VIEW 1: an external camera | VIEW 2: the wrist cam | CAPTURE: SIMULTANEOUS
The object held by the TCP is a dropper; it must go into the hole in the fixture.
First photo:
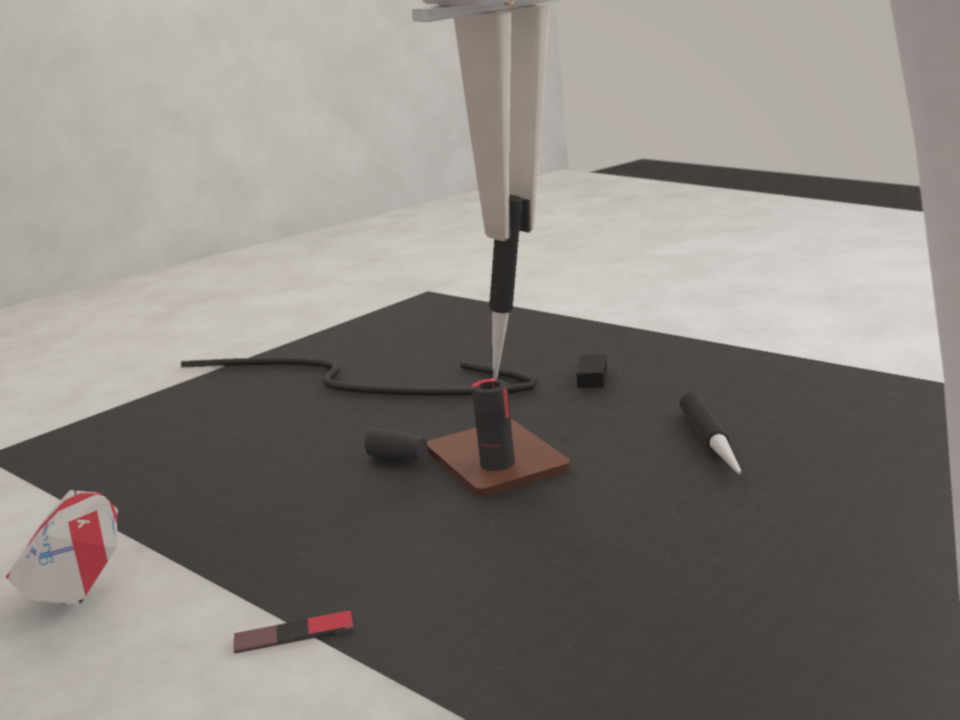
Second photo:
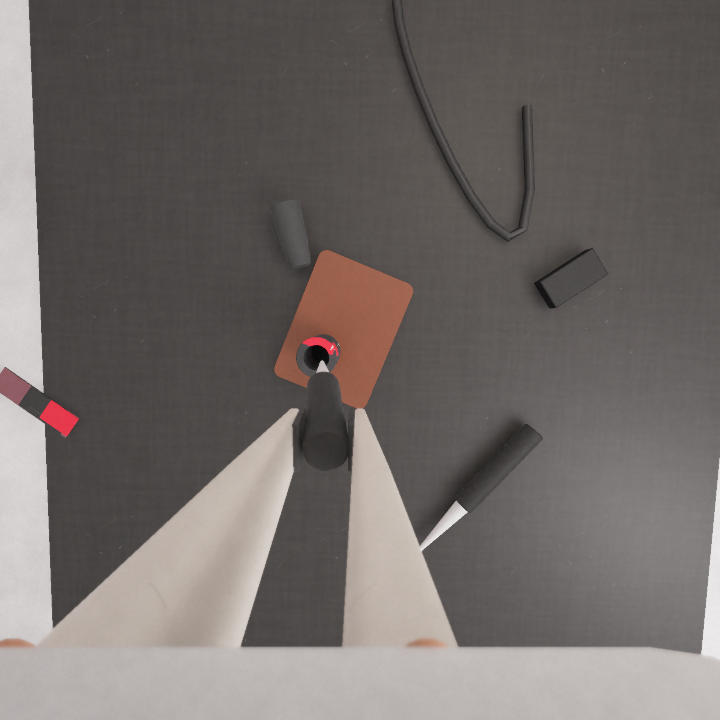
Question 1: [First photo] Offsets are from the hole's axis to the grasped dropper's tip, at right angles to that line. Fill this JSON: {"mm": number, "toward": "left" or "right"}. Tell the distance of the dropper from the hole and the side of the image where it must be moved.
{"mm": 3.9, "toward": "left"}
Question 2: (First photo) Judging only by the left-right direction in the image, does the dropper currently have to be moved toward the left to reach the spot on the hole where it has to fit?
Yes
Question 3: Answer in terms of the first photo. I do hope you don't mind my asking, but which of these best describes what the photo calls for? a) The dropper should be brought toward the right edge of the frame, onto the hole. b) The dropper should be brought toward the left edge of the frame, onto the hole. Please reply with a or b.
b
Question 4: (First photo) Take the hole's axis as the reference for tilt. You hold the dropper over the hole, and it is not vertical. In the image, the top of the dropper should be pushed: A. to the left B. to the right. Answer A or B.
A
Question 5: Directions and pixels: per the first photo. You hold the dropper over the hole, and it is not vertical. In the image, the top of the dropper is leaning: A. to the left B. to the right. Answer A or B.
B
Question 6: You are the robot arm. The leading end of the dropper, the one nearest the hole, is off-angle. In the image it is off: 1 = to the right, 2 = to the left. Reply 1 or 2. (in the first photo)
2
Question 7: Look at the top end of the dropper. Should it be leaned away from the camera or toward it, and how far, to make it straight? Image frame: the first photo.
Away from the camera, 3 degrees
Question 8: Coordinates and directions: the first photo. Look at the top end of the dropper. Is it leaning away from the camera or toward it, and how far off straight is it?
Toward the camera, 3 degrees
